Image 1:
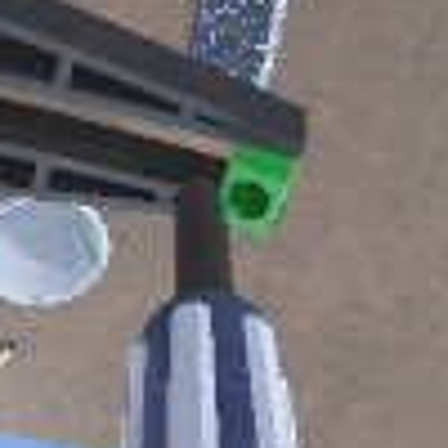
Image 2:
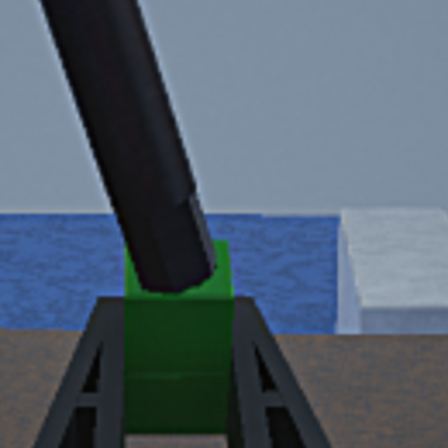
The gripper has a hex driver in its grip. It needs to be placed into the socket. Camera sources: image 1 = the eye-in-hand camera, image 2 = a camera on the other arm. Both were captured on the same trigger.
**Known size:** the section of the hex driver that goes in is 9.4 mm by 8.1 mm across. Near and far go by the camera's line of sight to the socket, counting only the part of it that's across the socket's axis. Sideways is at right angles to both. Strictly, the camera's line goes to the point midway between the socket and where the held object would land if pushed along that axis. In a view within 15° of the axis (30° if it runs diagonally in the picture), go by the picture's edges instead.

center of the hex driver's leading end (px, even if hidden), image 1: [199, 198]
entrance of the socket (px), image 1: [248, 200]
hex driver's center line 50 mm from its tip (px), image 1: [204, 292]
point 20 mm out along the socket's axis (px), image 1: [223, 255]
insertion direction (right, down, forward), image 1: [0.26, -0.61, 0.74]
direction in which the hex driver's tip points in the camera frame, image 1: [0.00, -0.43, 0.90]
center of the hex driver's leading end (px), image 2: [180, 277]
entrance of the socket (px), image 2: [178, 265]
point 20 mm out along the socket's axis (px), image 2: [181, 120]
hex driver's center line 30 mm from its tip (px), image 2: [95, 21]
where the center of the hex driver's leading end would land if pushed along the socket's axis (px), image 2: [179, 312]
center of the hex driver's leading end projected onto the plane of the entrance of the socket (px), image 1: [206, 185]

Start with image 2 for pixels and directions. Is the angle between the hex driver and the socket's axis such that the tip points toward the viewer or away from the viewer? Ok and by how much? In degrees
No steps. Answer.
toward, 11°

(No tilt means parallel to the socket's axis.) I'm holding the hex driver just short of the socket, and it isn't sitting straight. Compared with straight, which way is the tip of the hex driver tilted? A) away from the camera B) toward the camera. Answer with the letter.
B

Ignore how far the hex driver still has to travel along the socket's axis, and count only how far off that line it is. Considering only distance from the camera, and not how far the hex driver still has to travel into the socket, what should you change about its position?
Move it farther from the camera

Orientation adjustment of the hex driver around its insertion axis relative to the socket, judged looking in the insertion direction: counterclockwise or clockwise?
clockwise

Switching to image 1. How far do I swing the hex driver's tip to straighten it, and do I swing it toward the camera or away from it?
19°, toward the camera

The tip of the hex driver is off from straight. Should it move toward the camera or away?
toward
